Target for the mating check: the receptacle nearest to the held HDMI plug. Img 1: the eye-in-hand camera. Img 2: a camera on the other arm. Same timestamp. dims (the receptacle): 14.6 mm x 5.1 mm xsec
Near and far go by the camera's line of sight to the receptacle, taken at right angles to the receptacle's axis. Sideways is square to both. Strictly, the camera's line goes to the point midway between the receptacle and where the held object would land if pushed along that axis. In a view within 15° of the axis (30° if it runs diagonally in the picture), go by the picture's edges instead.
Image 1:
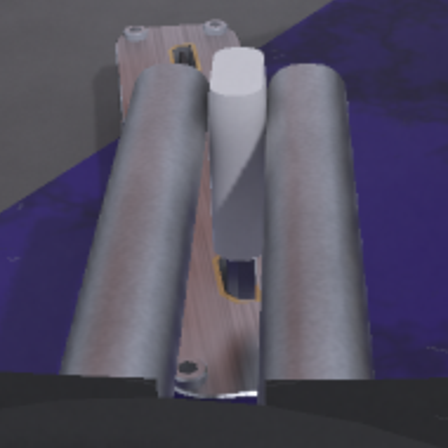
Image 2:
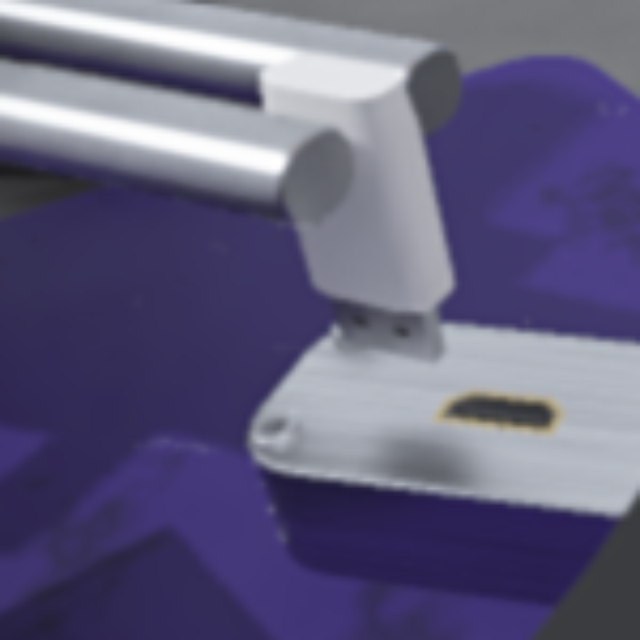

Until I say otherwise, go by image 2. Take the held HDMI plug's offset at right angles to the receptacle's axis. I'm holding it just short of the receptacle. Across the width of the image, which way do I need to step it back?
To the right.
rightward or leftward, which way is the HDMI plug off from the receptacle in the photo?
leftward
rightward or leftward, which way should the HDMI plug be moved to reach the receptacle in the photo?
rightward
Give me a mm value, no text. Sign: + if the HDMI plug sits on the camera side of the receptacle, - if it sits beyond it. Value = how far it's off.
-6.9
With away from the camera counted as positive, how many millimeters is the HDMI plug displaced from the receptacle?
6.9 mm
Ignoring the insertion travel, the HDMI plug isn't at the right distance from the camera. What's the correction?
Bring it closer to the camera.
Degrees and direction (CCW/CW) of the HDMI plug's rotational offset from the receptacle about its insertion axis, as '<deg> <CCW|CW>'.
10 CW
